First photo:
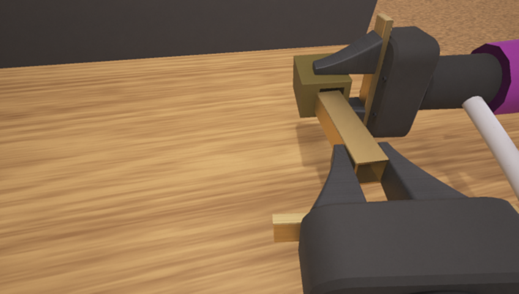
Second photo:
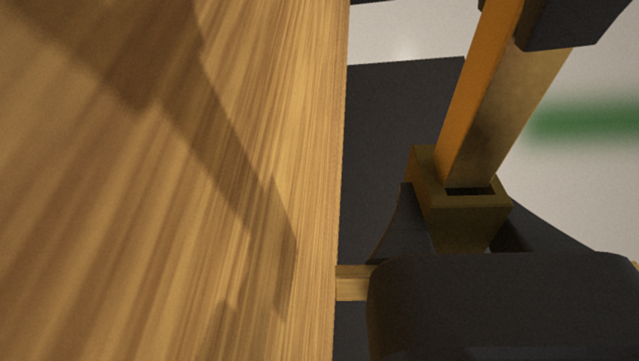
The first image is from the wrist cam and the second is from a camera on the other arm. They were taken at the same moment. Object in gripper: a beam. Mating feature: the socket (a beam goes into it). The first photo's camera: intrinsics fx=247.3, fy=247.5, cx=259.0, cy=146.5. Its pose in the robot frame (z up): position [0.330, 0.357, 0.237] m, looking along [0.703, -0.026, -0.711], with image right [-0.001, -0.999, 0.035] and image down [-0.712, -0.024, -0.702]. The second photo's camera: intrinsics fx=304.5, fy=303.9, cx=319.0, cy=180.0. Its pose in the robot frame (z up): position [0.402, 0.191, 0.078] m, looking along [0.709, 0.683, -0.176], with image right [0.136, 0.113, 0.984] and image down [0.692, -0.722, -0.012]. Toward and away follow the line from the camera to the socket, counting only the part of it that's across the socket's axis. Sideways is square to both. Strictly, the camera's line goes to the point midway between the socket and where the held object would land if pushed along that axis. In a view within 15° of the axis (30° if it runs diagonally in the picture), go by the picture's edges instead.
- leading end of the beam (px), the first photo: (326, 102)
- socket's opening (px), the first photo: (330, 98)
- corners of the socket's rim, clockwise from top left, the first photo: (319, 88), (344, 87), (341, 108), (317, 109)
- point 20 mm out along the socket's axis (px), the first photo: (336, 111)
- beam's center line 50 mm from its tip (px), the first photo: (348, 138)
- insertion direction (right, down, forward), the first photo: [0.00, -0.65, 0.76]
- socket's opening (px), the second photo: (464, 178)
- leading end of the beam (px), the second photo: (459, 170)
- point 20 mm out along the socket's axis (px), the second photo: (478, 143)
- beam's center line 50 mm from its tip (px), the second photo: (505, 70)
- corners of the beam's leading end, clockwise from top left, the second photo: (431, 154), (474, 153), (489, 186), (441, 188)
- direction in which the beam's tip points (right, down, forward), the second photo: [0.05, 0.62, 0.78]
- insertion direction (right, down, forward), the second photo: [0.05, 0.69, 0.72]
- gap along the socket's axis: 2.0 mm
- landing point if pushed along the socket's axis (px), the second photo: (457, 173)
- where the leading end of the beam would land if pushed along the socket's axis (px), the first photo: (326, 100)

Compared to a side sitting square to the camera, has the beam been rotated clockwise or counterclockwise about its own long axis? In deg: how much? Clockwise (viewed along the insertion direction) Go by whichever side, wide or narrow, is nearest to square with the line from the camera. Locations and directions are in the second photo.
counterclockwise, 32°

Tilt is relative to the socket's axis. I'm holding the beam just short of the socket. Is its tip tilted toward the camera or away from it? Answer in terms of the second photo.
Away from the camera.

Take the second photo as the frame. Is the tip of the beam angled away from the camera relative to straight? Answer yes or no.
yes

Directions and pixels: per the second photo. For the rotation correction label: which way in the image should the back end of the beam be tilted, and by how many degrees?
Left, 3°

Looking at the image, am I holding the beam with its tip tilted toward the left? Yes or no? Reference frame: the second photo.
Yes

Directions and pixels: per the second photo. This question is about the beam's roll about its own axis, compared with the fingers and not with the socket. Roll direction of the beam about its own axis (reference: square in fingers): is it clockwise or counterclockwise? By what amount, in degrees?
0°

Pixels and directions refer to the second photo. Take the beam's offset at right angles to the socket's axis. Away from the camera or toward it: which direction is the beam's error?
Away from the camera.

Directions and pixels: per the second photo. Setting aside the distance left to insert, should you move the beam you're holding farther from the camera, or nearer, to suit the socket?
Nearer
